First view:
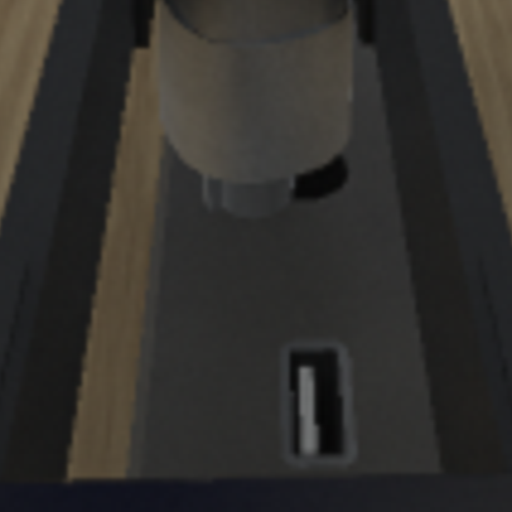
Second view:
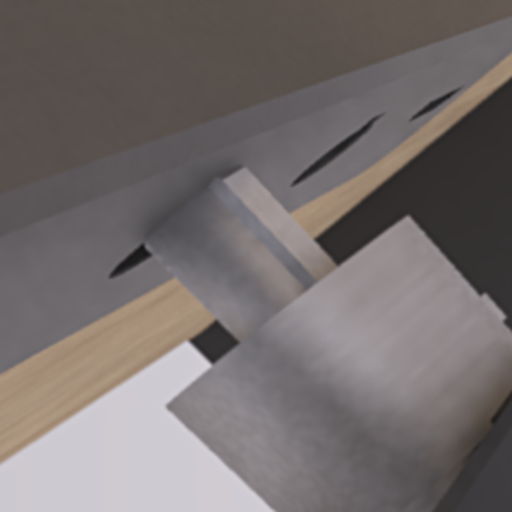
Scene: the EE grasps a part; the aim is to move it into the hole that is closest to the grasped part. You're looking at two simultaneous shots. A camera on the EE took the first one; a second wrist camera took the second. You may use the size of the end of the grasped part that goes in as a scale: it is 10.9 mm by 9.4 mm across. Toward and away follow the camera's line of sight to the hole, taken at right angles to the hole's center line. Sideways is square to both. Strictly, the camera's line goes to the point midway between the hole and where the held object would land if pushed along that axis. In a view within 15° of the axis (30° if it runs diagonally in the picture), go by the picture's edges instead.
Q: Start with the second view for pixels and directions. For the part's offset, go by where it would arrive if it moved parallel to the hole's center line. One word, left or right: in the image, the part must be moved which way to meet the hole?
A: left
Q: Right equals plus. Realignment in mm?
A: -3.0 mm
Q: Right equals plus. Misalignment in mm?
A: 3.0 mm
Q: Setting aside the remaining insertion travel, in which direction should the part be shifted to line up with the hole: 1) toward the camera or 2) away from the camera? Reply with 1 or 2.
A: 2
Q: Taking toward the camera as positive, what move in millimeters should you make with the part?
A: -6.8 mm
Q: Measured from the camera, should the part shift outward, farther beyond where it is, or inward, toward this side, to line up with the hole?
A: Outward
